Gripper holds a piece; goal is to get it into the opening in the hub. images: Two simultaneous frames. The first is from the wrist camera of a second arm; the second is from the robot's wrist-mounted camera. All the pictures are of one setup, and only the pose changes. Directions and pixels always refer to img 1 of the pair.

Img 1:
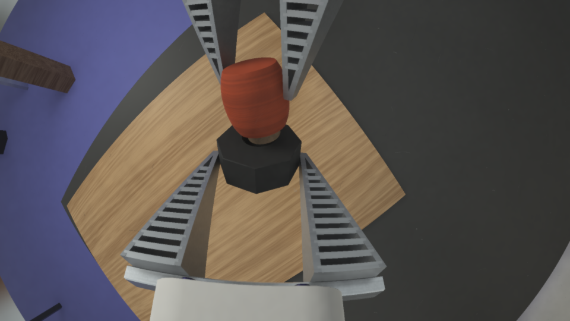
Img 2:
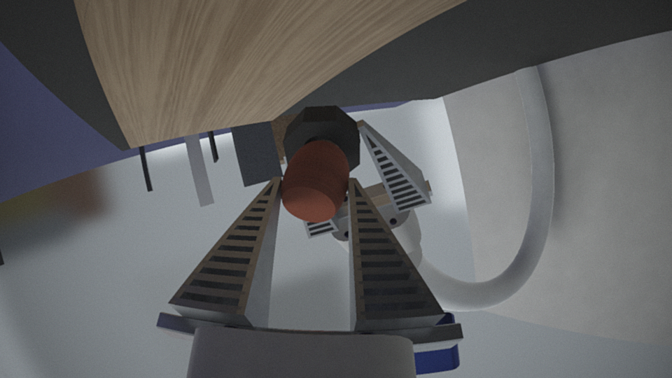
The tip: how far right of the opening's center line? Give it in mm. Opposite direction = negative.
3
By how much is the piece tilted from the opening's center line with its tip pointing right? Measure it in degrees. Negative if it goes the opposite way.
11
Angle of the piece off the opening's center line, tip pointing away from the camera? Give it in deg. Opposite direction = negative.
-2
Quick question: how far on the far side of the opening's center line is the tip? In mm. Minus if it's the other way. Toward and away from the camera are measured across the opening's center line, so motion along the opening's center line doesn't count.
-2
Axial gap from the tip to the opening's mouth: 2 mm

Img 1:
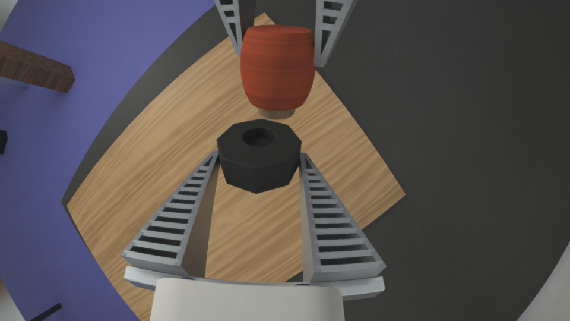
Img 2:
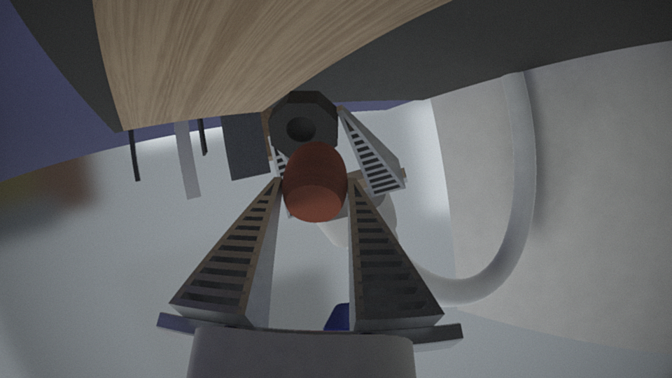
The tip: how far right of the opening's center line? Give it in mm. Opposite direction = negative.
8
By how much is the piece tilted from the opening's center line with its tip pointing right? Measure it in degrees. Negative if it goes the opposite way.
0
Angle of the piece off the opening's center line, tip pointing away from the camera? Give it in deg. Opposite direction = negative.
0
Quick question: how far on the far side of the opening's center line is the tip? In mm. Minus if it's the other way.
-7
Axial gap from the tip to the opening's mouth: 18 mm

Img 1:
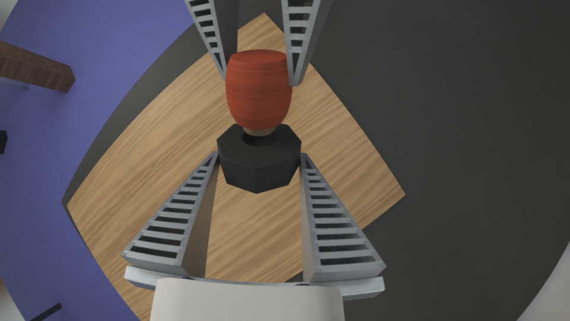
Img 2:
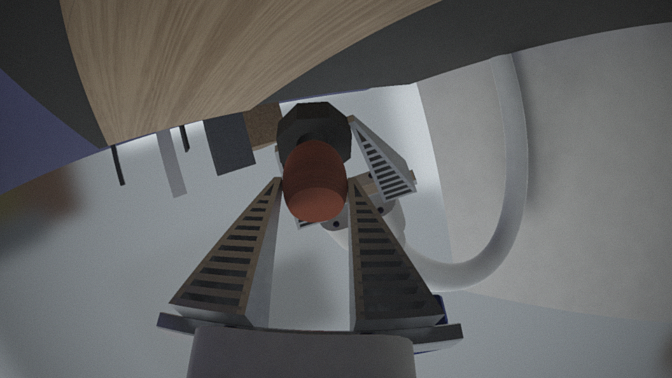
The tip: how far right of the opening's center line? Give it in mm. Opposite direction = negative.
0
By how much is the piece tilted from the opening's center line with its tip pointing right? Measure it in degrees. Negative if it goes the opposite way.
0
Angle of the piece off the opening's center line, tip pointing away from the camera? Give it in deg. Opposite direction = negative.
0
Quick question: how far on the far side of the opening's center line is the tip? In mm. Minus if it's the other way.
0
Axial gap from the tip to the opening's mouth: 5 mm
